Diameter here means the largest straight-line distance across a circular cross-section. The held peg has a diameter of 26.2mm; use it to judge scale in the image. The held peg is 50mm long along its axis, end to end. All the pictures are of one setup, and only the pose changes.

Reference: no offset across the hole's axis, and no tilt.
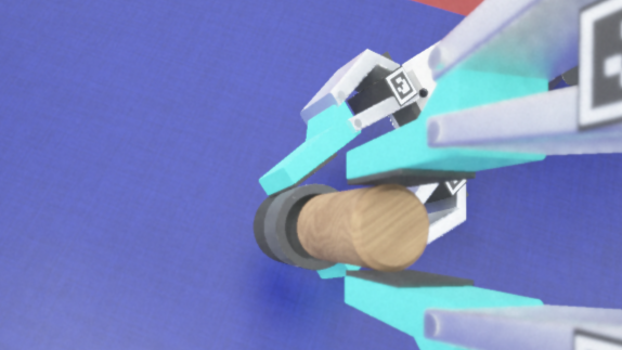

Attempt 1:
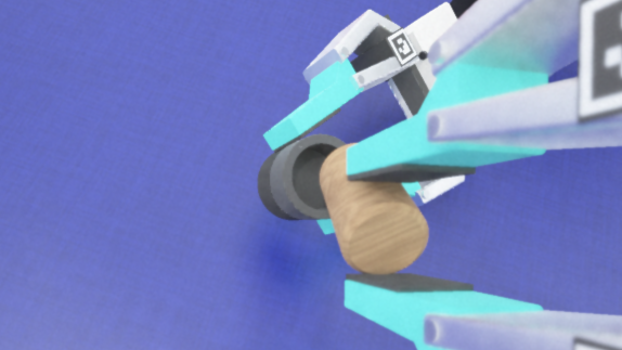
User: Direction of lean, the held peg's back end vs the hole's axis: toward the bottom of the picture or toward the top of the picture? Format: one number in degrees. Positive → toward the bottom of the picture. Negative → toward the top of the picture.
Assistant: 27
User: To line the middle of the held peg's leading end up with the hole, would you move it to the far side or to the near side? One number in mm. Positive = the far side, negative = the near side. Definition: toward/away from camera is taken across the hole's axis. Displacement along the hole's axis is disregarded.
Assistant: -3.7
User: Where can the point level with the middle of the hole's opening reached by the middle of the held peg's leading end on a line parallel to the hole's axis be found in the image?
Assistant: [331, 177]
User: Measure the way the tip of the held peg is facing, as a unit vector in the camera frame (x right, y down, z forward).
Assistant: [-0.02, -0.53, 0.85]
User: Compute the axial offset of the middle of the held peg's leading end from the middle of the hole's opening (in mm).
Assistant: 18.6
